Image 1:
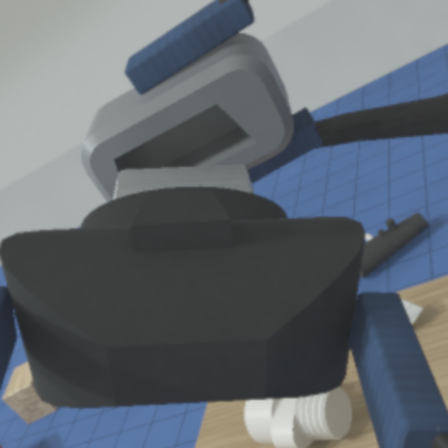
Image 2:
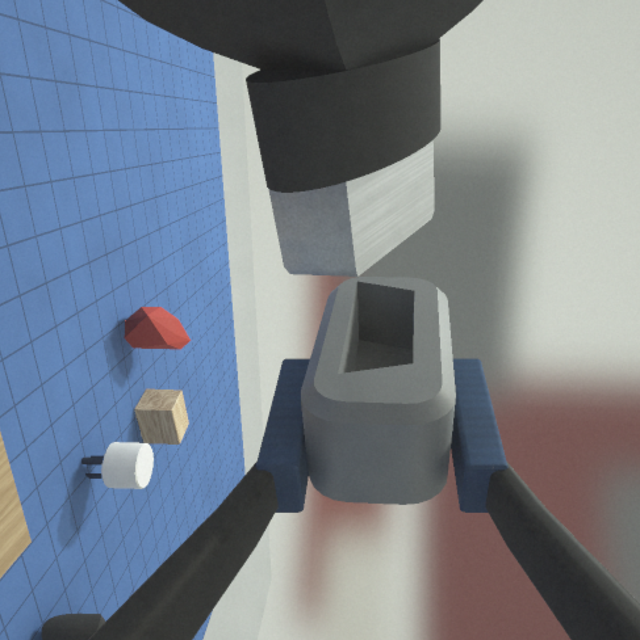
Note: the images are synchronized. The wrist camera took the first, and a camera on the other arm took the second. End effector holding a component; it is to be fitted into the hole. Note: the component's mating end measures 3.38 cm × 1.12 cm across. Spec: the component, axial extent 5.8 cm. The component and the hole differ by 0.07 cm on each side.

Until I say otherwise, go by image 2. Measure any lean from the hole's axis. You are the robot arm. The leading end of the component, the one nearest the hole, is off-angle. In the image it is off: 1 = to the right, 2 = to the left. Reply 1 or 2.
1
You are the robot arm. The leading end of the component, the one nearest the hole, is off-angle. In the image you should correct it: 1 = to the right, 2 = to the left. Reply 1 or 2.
2
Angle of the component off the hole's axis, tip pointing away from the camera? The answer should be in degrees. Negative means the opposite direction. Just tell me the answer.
1
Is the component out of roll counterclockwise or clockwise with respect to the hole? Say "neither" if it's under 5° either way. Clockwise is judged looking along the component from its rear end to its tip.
Clockwise
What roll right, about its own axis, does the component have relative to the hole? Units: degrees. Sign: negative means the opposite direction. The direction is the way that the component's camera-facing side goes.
-27
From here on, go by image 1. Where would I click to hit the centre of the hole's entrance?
(177, 154)
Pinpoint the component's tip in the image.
(183, 189)
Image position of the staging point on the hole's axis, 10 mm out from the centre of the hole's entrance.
(175, 172)
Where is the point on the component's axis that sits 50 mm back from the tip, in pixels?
(187, 340)
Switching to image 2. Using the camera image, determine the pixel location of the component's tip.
(371, 240)
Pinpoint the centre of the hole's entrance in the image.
(381, 322)
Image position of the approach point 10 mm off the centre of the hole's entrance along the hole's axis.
(381, 274)
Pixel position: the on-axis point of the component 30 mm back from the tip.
(352, 37)
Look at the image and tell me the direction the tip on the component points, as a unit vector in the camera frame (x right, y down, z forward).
[0.08, 0.79, 0.61]
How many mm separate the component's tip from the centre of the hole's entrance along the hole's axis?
16.9 mm
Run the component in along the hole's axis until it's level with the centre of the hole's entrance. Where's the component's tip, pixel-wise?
(372, 325)
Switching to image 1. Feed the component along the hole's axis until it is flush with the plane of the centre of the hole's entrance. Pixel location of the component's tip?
(186, 157)
